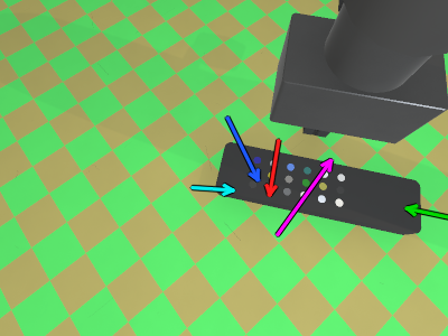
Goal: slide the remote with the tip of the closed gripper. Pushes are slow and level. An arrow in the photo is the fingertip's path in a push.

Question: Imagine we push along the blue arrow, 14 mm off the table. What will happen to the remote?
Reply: It slides, and turns counterclockwise by about 20° (seen from above).
